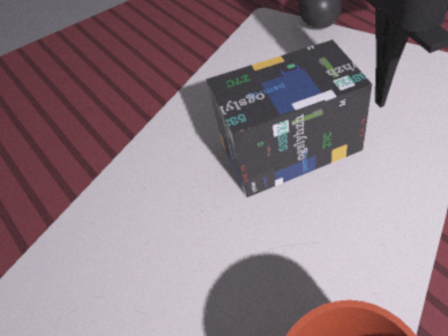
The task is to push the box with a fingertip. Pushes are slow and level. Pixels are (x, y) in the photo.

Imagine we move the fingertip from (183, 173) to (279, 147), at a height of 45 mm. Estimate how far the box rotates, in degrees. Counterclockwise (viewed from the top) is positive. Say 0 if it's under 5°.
16
